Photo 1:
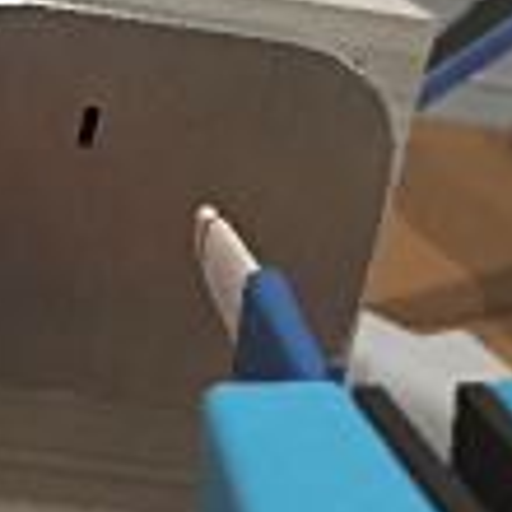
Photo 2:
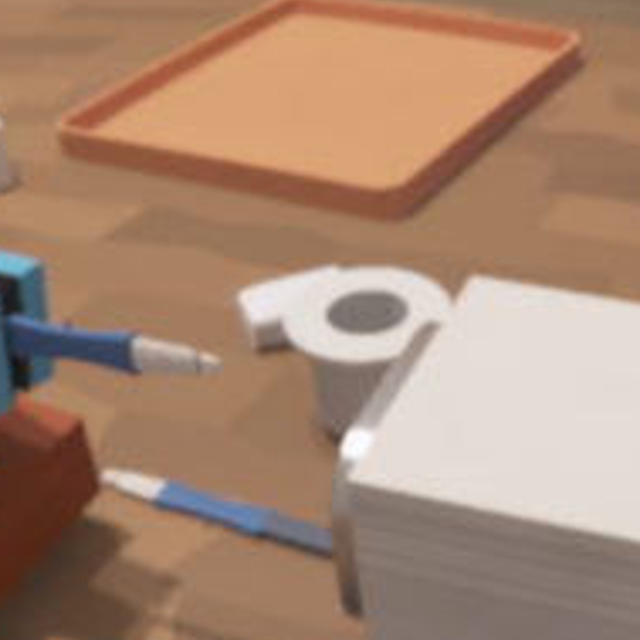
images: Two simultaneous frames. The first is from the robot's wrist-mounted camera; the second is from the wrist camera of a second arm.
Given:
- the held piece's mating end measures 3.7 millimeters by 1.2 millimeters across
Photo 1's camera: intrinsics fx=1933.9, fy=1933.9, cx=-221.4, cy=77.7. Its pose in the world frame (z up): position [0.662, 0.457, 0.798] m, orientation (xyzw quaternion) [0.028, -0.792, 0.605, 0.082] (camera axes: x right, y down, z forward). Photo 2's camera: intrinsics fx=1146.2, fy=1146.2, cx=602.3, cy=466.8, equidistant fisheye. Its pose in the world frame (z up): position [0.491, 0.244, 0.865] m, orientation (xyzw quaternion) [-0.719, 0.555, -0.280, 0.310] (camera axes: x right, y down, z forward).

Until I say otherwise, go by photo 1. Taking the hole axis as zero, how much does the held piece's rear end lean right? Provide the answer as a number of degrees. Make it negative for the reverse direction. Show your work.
Leading end at x=200, y=223
20 mm back along its center line: x=273, y=352
If it were straight, that would be at x=288, y=336
The difference has a component of 13.4 px left
At about 16.4 px/mm, that's 13.4 / 16.4 = 0.8 mm
Its rear end leans asin(0.8 / 20) = 2° that way, so its leading end points right
Final answer: -2

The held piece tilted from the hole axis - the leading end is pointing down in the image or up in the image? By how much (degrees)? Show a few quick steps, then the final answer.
Leading end at x=200, y=223
20 mm back along its center line: x=273, y=352
If it were straight, that would be at x=288, y=336
The difference has a component of 16.2 px down in the image
At about 15.47 px/mm, that's 16.2 / 15.47 = 1.0 mm
Its rear end leans asin(1.0 / 20) = 3° that way, so its leading end points up in the image
Final answer: up, 3°

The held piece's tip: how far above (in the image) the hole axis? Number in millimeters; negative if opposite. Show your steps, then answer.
Leading end at x=200, y=223, hole at x=88, y=127
Gap along the axis ≈ 31.0 mm
Pushed straight in, it lands at x=104, y=99
Its miss has a component of 28.0 px up in the image
Scale that way ≈ 11.22 px/mm
Offset = 28.0 / 11.22 = 2.5 mm
Final answer: 2.5

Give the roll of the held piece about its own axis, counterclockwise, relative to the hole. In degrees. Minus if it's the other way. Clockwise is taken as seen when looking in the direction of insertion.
7

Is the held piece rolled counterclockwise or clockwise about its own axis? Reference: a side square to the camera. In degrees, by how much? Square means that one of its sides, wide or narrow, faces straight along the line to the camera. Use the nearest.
clockwise, 33°
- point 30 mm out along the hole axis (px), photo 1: x=176, y=251
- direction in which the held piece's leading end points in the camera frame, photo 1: [-0.01, -0.32, 0.95]
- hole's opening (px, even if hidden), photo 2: x=399, y=412
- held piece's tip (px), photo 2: x=218, y=367
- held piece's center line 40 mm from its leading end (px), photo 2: x=33, y=338
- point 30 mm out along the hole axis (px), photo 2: x=228, y=379
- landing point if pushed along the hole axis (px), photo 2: x=396, y=401
